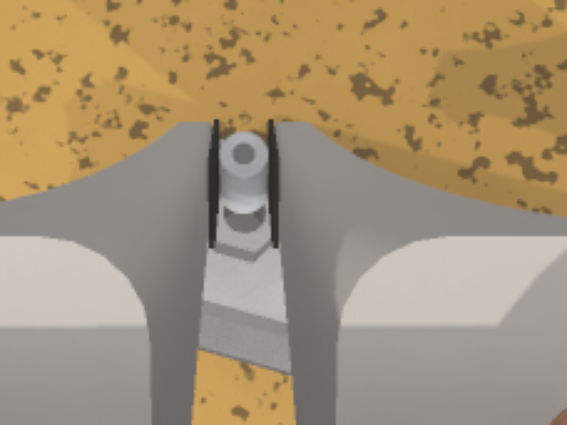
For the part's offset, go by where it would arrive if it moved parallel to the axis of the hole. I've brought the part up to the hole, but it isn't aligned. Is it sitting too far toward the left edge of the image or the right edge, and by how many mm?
The left edge, 1.8 mm
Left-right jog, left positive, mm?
-1.8 mm
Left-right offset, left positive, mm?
1.8 mm
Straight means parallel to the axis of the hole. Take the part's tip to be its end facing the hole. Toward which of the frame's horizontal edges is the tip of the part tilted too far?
Toward the bottom edge
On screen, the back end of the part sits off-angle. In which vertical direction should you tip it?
Down
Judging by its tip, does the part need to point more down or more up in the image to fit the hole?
up
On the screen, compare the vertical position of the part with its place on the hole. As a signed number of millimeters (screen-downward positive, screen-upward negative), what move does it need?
-6.5 mm
